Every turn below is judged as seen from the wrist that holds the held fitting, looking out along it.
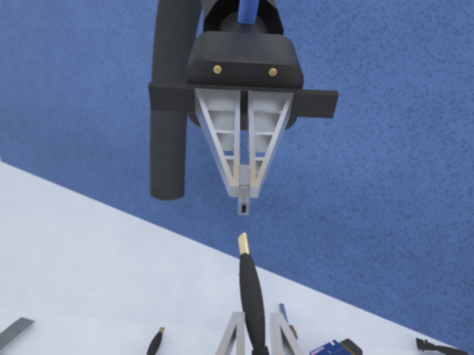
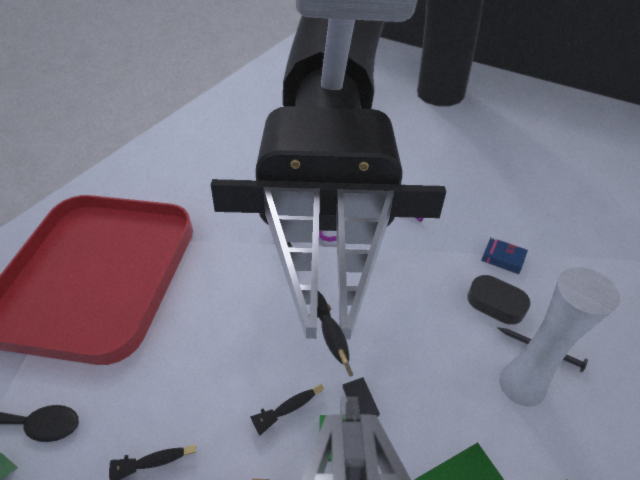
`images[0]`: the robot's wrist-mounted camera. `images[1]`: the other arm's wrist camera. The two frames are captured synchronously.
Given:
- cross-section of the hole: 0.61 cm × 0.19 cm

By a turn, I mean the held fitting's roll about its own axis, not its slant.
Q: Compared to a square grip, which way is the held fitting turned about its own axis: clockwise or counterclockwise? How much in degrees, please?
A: Clockwise, 24°
